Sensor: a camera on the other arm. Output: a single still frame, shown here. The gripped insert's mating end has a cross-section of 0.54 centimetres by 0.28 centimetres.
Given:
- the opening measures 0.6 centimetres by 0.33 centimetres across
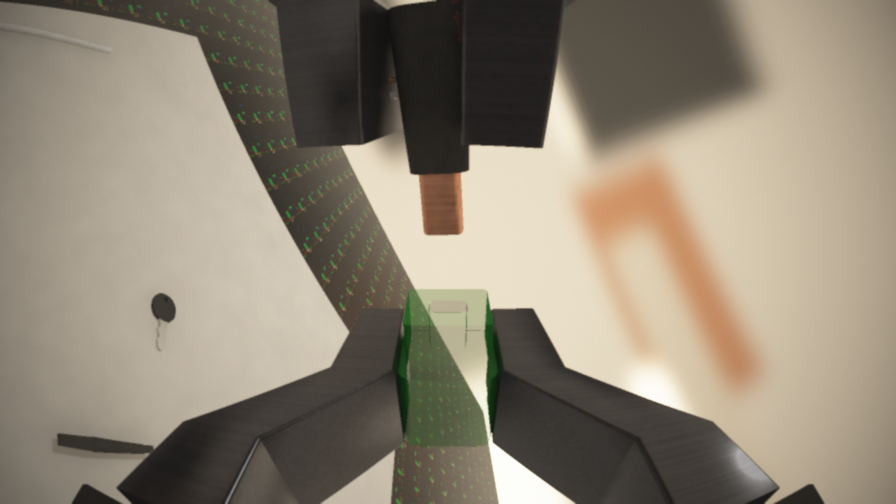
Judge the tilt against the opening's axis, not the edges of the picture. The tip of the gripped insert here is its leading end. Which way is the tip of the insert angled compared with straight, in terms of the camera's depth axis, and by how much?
Toward the camera, 2°
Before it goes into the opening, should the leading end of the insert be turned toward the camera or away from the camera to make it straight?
away
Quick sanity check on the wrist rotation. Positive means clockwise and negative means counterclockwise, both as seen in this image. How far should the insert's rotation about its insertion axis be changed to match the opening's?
-8°
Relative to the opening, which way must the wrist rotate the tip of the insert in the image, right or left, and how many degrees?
Left, 4 degrees
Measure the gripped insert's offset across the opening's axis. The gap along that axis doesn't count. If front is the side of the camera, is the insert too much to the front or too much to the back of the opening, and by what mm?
Too much to the front, 1 mm.
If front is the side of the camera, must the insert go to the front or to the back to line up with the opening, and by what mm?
To the back, 1 mm.
